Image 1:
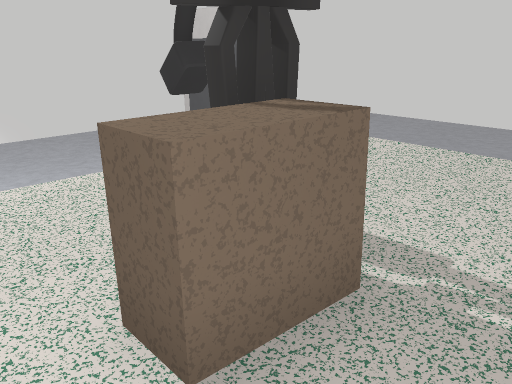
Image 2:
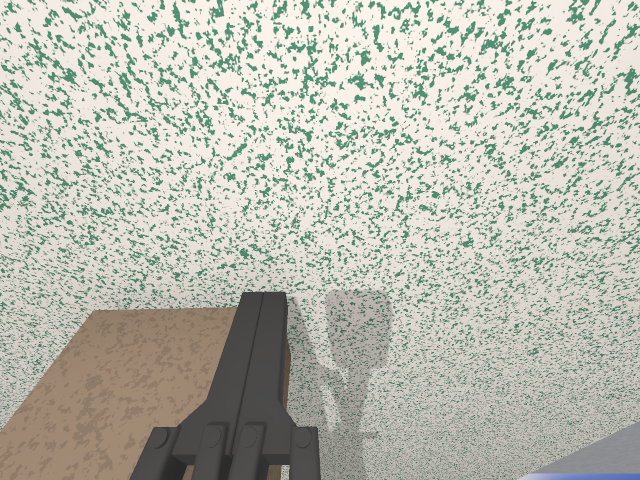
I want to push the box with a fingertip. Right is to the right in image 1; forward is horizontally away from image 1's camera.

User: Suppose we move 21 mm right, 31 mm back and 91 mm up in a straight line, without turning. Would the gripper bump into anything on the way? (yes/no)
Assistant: yes
